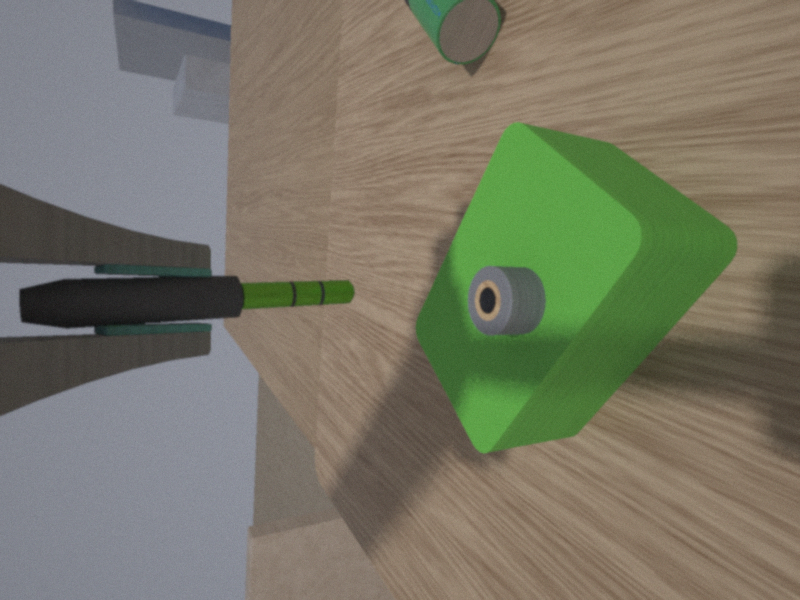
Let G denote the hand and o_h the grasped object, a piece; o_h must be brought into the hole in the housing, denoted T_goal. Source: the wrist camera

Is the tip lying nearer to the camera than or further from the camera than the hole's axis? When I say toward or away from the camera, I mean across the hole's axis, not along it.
Further

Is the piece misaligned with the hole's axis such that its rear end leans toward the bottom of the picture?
Yes

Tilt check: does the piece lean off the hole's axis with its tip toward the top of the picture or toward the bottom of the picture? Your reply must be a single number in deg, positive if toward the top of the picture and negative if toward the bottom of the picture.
3

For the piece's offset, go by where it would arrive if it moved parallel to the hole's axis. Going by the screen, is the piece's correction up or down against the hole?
The correction is down on the screen.

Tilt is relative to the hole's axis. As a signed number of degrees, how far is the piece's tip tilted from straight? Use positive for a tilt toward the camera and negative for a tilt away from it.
-5°

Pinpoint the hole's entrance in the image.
(487, 300)

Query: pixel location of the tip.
(350, 291)

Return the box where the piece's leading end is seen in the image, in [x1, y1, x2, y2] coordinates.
[346, 283, 354, 299]

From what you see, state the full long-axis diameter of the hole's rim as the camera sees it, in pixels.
27

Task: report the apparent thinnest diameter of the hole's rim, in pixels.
17

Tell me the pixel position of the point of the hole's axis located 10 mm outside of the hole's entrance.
(454, 300)

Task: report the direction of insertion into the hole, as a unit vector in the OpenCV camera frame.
[0.88, 0.00, 0.47]

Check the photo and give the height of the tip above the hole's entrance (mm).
27.4

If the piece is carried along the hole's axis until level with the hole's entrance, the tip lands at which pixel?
(437, 292)

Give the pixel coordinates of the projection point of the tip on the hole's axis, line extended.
(390, 300)
